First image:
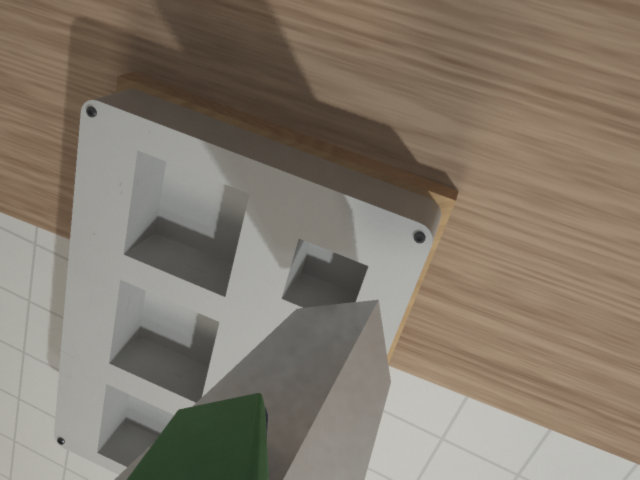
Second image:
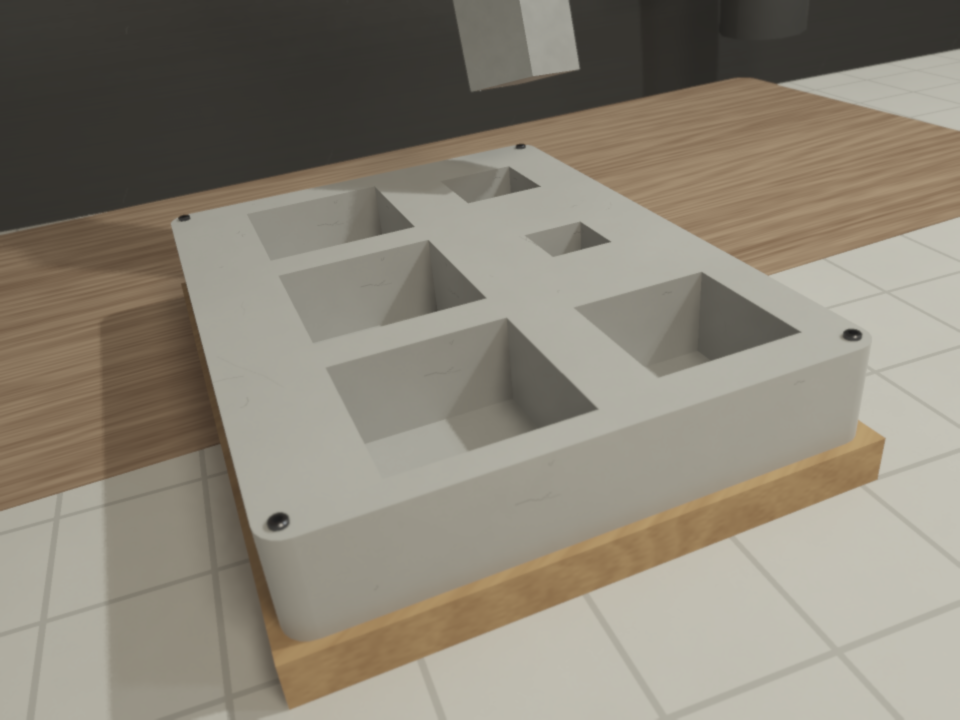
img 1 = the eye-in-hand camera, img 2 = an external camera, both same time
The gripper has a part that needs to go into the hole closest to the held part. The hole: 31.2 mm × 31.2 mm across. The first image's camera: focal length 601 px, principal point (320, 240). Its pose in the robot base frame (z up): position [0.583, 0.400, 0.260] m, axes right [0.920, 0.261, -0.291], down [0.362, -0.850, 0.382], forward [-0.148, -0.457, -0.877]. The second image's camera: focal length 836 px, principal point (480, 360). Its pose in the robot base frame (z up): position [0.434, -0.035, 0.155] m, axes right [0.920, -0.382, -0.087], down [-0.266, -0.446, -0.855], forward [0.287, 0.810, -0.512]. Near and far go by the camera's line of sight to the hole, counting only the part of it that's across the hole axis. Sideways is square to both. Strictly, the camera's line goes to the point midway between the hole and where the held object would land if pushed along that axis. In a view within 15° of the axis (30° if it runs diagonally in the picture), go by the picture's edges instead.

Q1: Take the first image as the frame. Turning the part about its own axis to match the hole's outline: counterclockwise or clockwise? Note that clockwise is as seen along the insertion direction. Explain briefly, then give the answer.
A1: Across its leading end, its midline runs from (303, 348) to (384, 341)
Matched to the hole, that would run from (304, 328) to (382, 361)
So it's rolled about 29° counterclockwise
Final answer: Clockwise
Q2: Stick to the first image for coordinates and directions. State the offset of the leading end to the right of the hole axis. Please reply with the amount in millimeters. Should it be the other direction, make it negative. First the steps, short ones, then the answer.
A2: Leading end at (343, 345), hole at (323, 283)
Gap along the axis ≈ 37.3 mm
Pushed straight in, it lands at (366, 297)
Its miss has a component of 44.4 px right
Scale that way ≈ 2.38 px/mm
Offset = 44.4 / 2.38 = 18.7 mm
Final answer: 18.7
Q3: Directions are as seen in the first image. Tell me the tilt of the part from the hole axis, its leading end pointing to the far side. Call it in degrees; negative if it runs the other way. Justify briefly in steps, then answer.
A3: Leading end at (343, 345)
50 mm back along its center line: (312, 396)
If it were straight, that would be at (299, 437)
The difference has a component of 36.8 px to the near side
At about 2.63 px/mm, that's 36.8 / 2.63 = 14.0 mm
Its tail end leans asin(14.0 / 50) = 16° that way, so its leading end points to the far side
Final answer: 16
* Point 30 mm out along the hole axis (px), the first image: (300, 318)
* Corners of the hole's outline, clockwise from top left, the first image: (298, 238), (368, 266), (347, 326), (281, 298)
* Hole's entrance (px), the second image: (489, 183)
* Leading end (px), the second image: (525, 80)
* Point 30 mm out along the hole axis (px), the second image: (483, 108)
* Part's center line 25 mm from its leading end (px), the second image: (513, 12)
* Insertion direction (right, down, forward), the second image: [0.09, 0.85, 0.51]
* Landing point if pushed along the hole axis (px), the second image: (530, 173)
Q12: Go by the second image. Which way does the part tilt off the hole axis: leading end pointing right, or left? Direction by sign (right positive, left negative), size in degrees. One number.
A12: 7
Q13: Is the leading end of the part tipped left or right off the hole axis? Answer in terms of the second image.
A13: Right
